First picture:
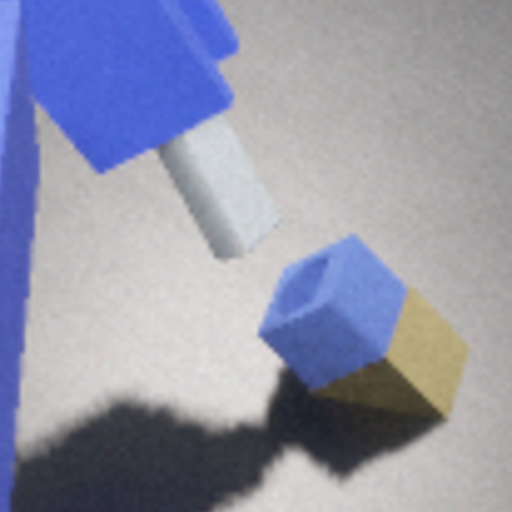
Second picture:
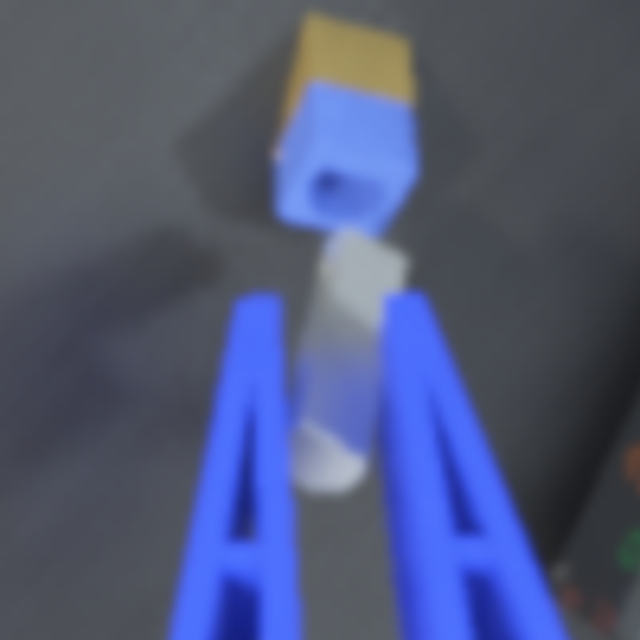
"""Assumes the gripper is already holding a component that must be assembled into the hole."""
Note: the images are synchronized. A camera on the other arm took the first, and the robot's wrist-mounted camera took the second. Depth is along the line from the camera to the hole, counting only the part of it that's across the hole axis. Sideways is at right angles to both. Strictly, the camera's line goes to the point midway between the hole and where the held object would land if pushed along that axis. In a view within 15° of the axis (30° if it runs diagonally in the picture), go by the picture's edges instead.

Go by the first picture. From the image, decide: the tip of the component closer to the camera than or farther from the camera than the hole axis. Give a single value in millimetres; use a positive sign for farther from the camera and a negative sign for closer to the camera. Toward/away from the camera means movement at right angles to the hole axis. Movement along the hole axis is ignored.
-1.1
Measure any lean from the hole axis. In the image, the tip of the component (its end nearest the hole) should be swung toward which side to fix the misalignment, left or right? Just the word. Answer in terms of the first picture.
right
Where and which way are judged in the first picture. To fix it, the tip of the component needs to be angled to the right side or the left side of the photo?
It needs to be angled to the right side.
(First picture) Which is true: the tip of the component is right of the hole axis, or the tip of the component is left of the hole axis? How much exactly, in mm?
Left, 0.9 mm
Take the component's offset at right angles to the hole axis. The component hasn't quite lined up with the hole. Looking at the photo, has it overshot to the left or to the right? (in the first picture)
It has overshot to the left.
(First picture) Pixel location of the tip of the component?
[249, 241]
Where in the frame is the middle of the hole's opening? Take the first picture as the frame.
[306, 284]
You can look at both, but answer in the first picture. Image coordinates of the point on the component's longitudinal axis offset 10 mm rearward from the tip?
[203, 155]
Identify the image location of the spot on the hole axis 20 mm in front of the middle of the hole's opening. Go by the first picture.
[175, 152]
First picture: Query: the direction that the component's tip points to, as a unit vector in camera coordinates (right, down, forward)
[0.46, 0.87, 0.19]
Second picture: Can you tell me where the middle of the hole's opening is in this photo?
[347, 192]
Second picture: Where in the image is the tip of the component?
[365, 256]
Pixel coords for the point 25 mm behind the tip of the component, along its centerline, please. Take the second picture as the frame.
[327, 427]
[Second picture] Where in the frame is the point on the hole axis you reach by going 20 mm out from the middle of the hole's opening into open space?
[358, 350]
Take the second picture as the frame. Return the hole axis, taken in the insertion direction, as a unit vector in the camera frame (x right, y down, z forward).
[-0.01, -0.79, 0.61]
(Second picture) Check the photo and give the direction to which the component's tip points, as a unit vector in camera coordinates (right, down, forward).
[0.18, -0.63, 0.76]
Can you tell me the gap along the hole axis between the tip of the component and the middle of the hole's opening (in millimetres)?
8.1 mm
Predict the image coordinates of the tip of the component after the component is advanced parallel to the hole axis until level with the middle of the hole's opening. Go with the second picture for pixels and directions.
[361, 195]
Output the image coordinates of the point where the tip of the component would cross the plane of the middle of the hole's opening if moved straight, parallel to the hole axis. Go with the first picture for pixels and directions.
[302, 294]
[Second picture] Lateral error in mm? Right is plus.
1.3 mm
